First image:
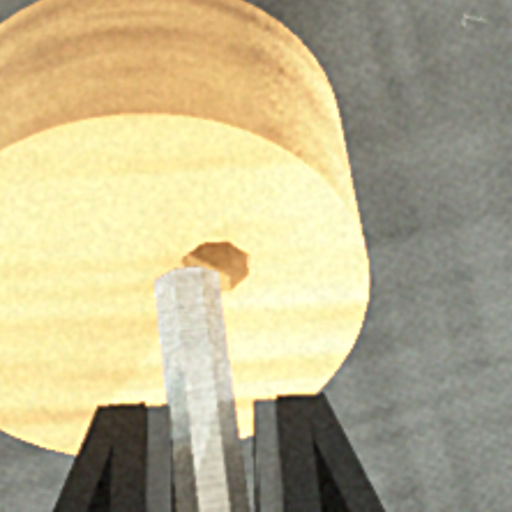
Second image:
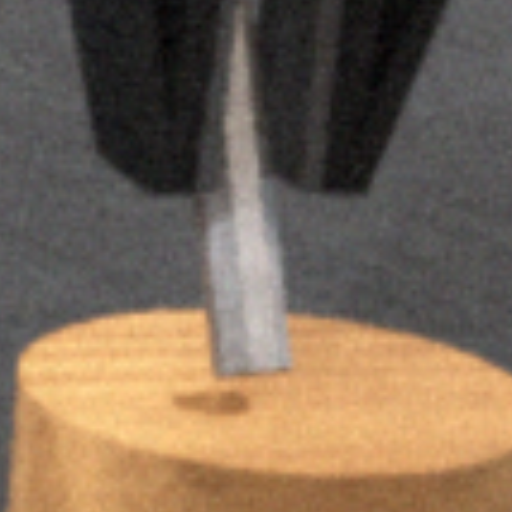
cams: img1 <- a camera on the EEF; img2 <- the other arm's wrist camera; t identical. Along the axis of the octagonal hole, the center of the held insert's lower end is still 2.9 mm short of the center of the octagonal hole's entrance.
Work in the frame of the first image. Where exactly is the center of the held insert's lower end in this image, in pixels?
[186, 279]

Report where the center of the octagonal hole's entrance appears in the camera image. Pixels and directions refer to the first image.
[215, 269]

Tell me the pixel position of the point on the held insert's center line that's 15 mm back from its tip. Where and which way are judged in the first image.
[203, 425]

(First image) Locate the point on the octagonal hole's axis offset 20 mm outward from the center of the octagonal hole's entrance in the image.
[226, 421]

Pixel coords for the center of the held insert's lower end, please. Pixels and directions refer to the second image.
[252, 375]

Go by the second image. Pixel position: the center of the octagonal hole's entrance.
[211, 401]

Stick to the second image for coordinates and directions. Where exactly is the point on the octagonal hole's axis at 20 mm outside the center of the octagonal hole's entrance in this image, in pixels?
[231, 186]

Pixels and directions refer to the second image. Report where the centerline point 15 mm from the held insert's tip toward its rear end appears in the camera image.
[234, 209]

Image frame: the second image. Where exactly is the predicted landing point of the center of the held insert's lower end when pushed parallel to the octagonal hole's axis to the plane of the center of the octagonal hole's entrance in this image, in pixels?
[249, 405]

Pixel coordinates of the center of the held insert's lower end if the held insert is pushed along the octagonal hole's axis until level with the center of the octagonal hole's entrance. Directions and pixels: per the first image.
[185, 260]

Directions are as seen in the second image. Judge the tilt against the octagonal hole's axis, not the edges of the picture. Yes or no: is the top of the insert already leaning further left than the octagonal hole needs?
yes

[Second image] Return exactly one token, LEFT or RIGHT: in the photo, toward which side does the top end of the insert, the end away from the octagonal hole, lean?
LEFT

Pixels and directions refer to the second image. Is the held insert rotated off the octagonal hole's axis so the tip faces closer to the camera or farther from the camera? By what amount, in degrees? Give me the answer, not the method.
18 degrees closer

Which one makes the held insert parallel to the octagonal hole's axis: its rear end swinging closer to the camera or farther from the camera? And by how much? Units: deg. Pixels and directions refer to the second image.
18 degrees closer

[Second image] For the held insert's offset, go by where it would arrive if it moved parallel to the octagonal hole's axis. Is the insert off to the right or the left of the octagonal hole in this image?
The right

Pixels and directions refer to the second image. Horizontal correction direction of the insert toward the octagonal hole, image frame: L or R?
L

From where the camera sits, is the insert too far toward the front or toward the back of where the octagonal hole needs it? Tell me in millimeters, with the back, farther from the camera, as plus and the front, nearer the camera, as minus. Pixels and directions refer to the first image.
-1.6 mm

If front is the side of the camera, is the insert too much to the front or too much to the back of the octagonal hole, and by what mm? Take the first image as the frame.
Too much to the front, 1.6 mm.
